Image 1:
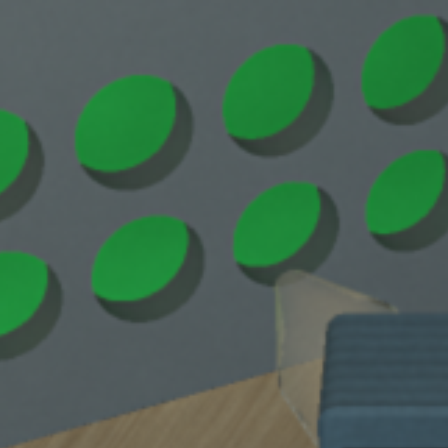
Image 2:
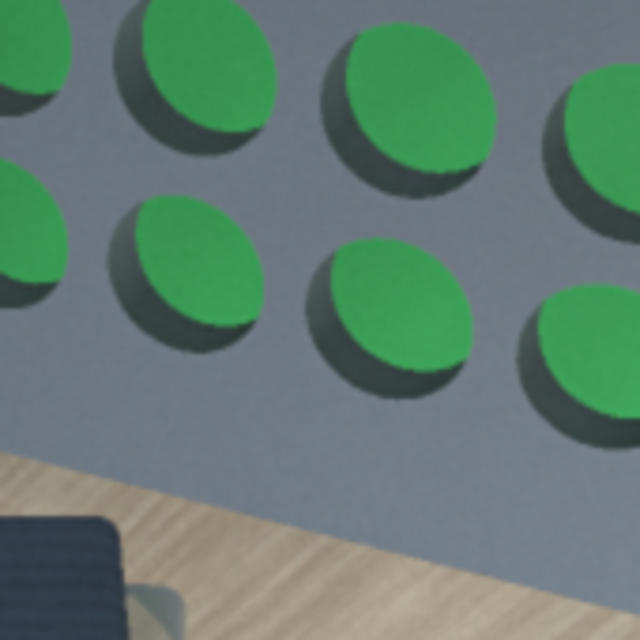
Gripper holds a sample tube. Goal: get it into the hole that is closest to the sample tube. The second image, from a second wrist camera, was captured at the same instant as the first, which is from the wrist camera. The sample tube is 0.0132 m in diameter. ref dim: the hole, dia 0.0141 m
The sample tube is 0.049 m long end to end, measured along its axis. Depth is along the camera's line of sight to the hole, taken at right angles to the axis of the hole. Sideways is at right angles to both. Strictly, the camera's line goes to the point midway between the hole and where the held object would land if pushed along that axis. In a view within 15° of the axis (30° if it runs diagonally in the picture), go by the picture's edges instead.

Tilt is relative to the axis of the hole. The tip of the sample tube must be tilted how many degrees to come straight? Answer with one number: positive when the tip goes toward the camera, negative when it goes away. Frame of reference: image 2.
+7°
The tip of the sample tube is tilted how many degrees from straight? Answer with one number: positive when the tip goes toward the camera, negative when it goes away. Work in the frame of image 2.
-7°
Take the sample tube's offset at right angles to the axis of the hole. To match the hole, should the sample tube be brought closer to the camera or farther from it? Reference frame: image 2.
Closer
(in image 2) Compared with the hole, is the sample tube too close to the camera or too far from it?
Too far
